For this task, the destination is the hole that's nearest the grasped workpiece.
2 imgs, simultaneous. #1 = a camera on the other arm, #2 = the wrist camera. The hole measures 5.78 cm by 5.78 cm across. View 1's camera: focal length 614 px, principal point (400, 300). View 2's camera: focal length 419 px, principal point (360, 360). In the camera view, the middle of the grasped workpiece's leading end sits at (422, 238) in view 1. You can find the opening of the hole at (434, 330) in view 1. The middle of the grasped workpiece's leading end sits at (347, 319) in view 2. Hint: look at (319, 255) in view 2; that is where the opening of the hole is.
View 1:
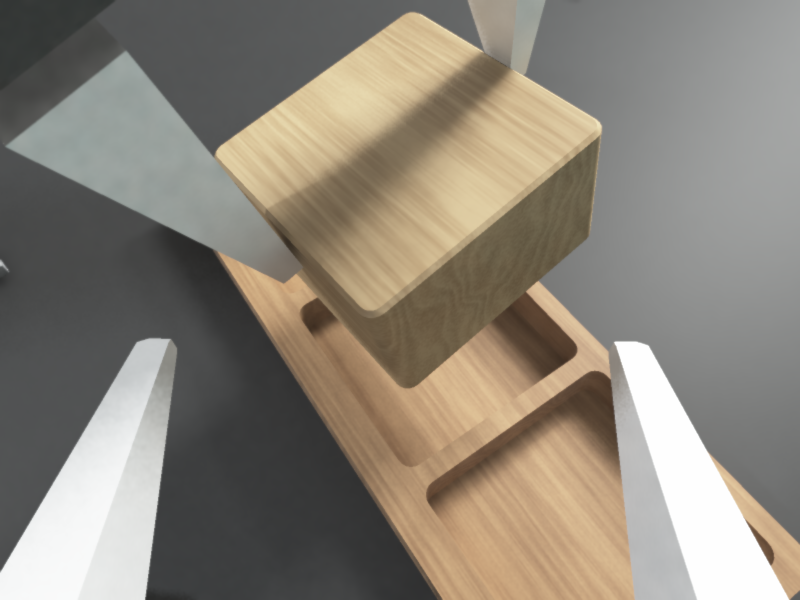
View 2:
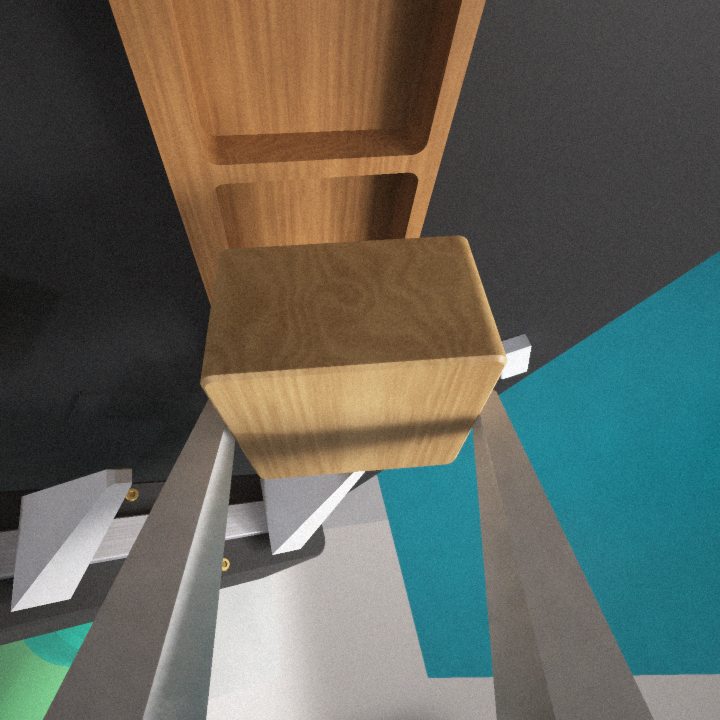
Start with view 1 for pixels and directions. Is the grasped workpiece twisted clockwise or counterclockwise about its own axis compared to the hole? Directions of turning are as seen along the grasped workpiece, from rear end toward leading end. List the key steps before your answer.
Across its leading end, its midline runs from (334, 310) to (505, 172)
Matched to the hole, that would run from (328, 303) to (511, 177)
So it's rolled about 5° counterclockwise
Final answer: counterclockwise
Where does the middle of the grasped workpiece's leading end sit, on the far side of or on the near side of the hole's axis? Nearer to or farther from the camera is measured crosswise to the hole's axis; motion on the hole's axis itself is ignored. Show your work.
View 1: leading end at (422, 238), hole at (434, 330)
View 2: leading end at (347, 319), hole at (319, 255)
Let g be the gap along the axis, d the offset away from view 1's camera, and s the offset to the right in view 1
s ≈ -2.4 mm
In view 1 it looks 22.1 mm out along the axis: 0.49 g + 0.87 d + 0.01 s = 22.1
In view 2 it looks 18.6 mm out along the axis: 0.72 g - 0.49 d + 0.49 s = 18.6
Solving: g = 32.4 mm, d = 7.2 mm
Final answer: far side
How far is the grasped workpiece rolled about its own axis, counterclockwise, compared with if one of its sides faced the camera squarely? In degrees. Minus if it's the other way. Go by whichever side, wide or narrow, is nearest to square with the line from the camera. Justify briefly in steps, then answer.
Across its leading end, its midline runs from (334, 310) to (505, 172)
Square to the camera, that would run from (314, 270) to (532, 206)
So it's rolled about 27° counterclockwise
Final answer: 27
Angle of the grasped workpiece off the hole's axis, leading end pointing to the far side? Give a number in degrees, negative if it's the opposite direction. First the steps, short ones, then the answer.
If it were straight, the grasped workpiece would be seen about 38° from end-on
It's seen about 36° from end-on
Its rear end leans 38 - 36 = 2° to the near side, so its leading end points to the far side
Final answer: 2
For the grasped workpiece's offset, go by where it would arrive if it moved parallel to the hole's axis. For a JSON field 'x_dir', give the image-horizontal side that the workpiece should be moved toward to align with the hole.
right
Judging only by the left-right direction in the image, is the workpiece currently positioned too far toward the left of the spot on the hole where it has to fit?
Yes
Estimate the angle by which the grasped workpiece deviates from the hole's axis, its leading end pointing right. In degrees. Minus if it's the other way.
8
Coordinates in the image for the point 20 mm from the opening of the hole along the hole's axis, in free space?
(433, 291)
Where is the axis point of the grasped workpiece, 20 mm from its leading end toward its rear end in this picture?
(407, 185)
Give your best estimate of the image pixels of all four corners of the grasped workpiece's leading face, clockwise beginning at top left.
(273, 243), (433, 120), (590, 233), (407, 390)
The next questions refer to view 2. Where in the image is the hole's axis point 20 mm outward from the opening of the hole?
(331, 302)
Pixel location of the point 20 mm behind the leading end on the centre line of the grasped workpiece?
(353, 381)
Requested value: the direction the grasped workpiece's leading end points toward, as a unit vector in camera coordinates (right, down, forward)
[-0.09, -0.83, 0.55]
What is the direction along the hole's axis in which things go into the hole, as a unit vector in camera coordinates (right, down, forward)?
[-0.23, -0.84, 0.49]
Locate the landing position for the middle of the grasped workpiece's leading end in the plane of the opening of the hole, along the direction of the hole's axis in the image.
(325, 238)
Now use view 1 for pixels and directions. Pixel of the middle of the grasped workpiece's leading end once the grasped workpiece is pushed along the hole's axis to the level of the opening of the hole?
(425, 308)
